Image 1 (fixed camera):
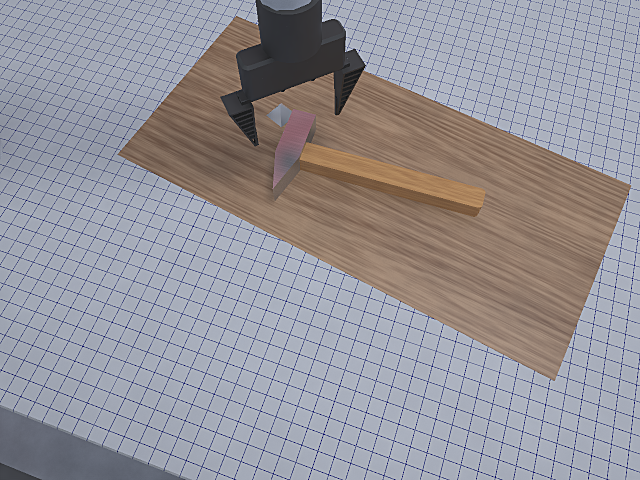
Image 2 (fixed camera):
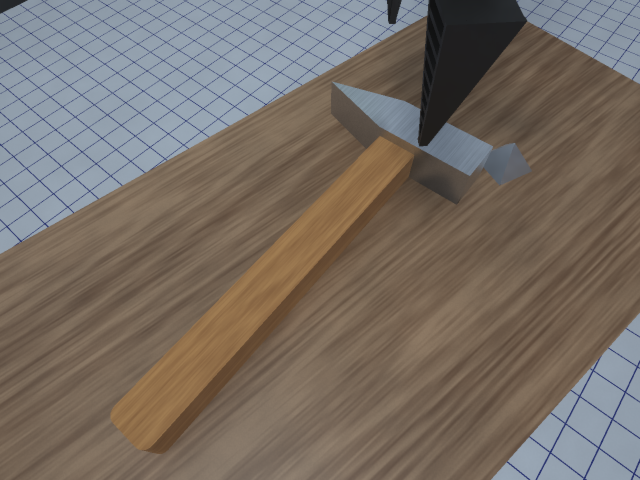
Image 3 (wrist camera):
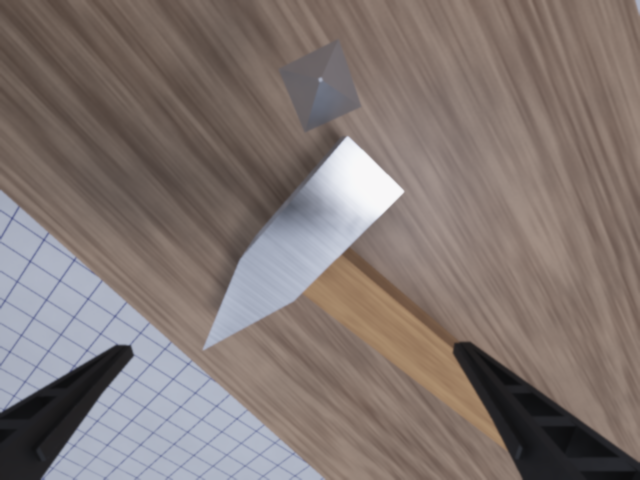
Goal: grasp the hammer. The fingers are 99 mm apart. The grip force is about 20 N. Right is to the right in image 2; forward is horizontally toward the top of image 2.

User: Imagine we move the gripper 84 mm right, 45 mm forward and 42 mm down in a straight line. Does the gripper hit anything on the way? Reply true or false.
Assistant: false
